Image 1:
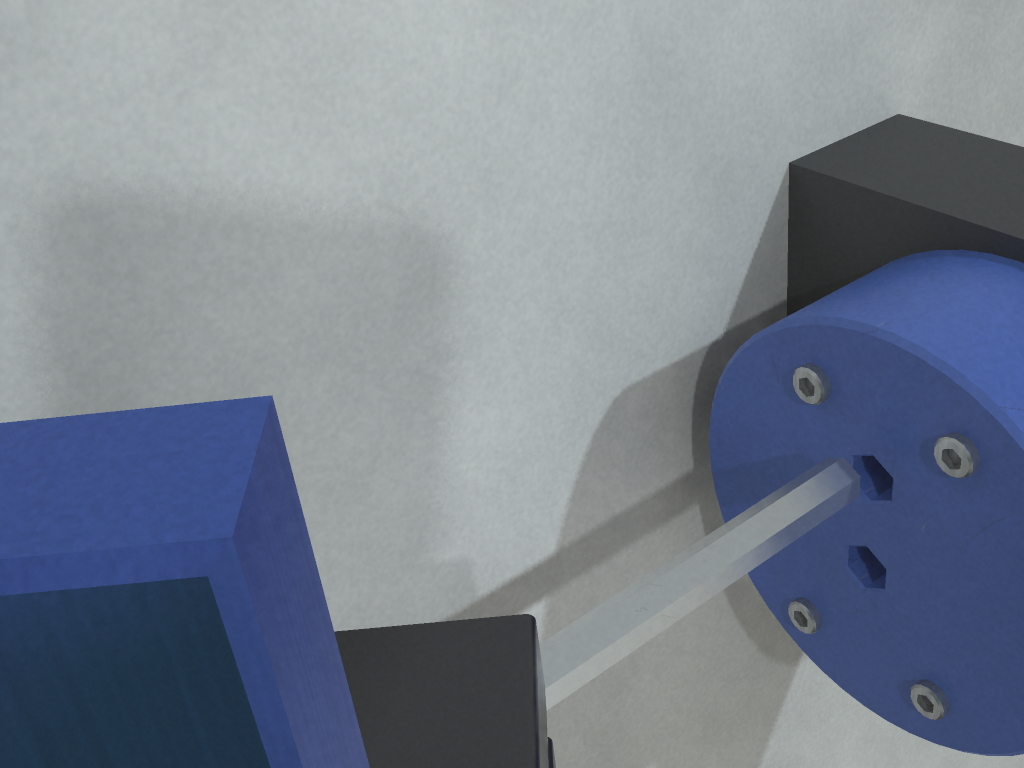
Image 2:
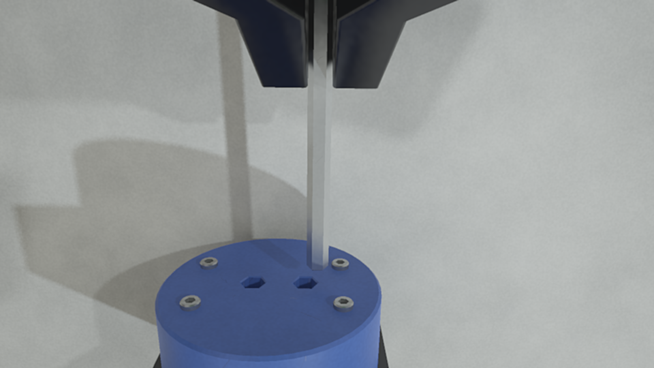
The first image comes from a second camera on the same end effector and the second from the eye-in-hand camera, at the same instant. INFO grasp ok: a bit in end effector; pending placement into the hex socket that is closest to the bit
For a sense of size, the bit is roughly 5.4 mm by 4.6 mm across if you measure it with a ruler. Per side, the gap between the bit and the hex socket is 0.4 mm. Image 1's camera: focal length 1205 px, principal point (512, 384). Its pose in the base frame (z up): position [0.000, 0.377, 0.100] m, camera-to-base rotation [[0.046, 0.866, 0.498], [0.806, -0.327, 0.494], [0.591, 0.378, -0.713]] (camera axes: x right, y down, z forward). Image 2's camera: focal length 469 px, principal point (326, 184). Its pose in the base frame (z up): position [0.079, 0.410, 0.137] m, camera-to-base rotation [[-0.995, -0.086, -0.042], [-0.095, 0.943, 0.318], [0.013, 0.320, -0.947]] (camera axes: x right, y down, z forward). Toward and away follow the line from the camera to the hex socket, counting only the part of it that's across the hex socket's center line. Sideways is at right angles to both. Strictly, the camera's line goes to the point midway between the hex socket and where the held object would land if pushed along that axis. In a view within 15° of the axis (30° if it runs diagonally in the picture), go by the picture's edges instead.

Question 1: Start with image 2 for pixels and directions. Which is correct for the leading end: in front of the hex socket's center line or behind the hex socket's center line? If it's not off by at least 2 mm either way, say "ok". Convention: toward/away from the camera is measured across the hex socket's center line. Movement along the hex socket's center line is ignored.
ok
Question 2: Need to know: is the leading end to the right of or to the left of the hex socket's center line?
right
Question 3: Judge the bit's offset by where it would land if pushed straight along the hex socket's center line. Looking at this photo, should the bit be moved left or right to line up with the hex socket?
It should be moved left.
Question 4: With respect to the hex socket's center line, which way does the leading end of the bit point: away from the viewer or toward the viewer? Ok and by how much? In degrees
1° away
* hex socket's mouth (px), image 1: (870, 479)
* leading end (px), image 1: (844, 475)
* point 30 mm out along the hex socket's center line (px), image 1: (670, 608)
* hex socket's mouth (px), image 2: (305, 282)
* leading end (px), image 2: (317, 266)
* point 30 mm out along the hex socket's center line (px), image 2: (305, 168)
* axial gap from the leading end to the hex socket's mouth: 4.6 mm
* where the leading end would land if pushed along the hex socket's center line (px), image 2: (317, 282)
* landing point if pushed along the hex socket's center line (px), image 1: (872, 457)
